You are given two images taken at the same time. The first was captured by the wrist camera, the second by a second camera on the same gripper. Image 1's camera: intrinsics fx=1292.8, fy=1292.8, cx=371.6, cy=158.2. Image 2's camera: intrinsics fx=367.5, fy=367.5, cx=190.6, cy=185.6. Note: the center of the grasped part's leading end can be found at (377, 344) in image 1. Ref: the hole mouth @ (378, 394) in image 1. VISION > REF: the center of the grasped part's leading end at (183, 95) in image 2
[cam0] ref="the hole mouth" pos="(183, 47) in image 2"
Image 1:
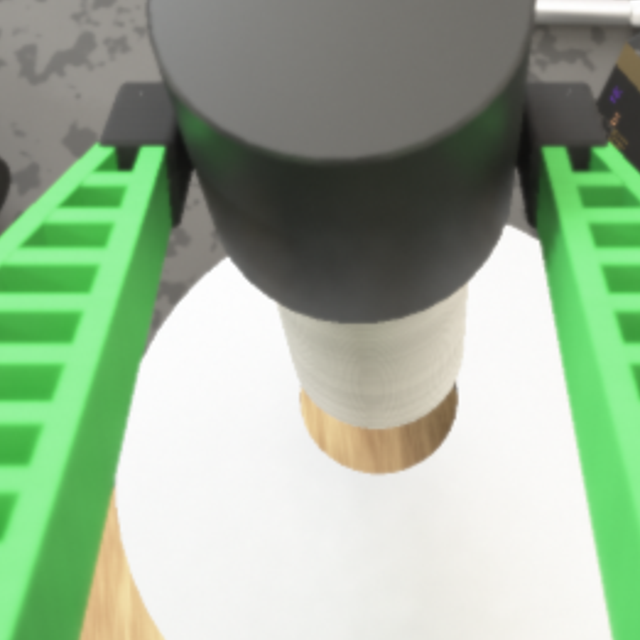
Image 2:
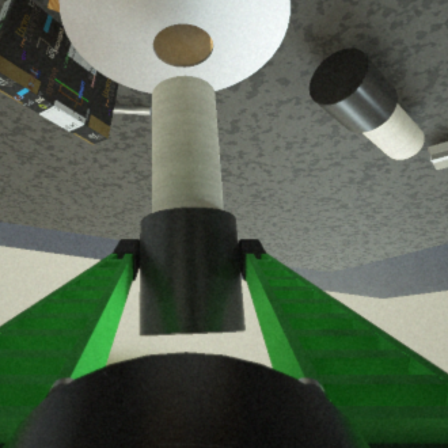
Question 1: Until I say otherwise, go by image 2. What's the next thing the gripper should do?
It's lined up and straight, so push it straight in.
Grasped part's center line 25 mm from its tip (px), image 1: (372, 292)
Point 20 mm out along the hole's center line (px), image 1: (378, 362)
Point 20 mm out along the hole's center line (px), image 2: (183, 78)
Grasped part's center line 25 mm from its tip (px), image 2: (185, 140)
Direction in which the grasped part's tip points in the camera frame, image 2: [-0.04, -0.93, 0.37]
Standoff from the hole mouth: 31 mm
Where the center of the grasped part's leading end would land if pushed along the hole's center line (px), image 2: (183, 47)
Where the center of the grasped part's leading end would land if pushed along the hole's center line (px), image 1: (378, 395)
